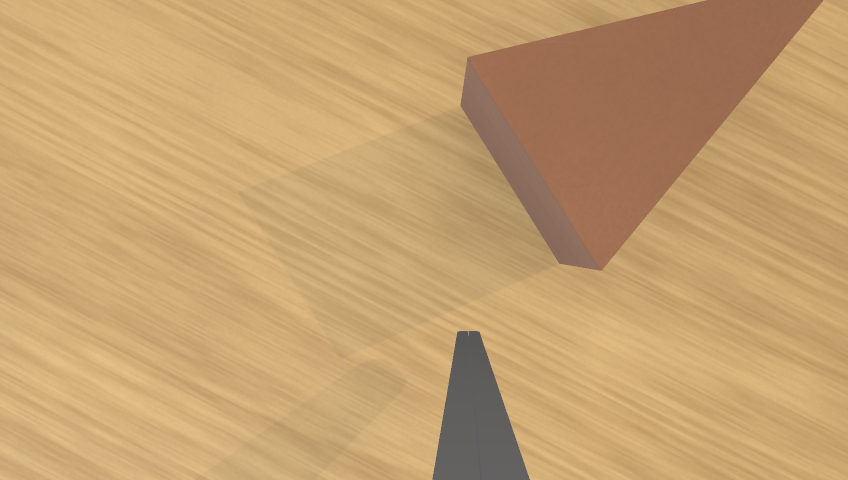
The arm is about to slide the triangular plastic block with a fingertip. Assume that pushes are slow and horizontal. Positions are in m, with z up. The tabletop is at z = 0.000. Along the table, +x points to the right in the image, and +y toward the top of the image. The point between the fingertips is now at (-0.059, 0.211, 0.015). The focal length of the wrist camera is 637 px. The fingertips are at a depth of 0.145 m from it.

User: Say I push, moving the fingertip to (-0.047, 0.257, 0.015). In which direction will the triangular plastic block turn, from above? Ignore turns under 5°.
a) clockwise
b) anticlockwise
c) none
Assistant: a

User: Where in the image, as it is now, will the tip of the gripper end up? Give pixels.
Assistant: (520, 141)

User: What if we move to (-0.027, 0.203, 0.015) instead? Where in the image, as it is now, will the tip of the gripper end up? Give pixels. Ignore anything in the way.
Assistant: (611, 382)
